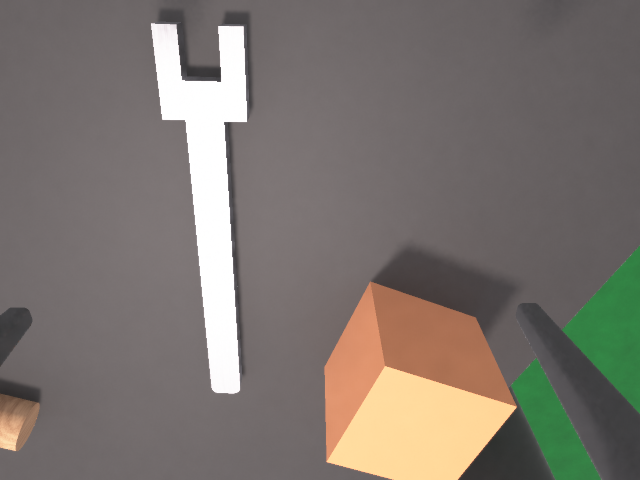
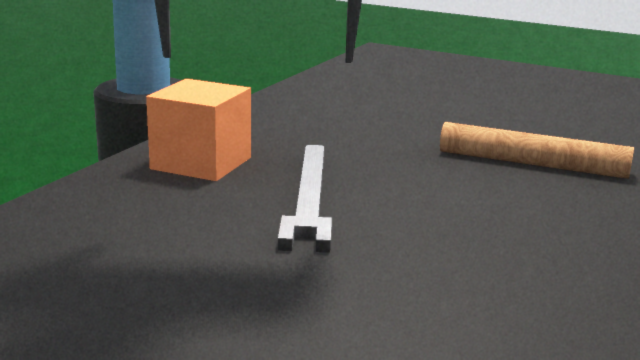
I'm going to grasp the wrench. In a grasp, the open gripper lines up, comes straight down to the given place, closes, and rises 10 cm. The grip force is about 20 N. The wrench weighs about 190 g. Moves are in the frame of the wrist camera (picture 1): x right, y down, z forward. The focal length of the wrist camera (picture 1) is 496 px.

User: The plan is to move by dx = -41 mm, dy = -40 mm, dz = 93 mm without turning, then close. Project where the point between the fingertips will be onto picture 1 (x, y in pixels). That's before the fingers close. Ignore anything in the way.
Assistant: [195, 182]

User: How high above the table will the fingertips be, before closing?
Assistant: 5 mm

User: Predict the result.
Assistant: It's held firmly, and lifts cleanly.

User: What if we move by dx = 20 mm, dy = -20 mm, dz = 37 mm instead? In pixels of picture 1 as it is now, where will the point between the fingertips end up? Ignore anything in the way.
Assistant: [352, 228]

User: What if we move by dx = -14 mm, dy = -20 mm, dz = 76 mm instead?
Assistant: [255, 231]
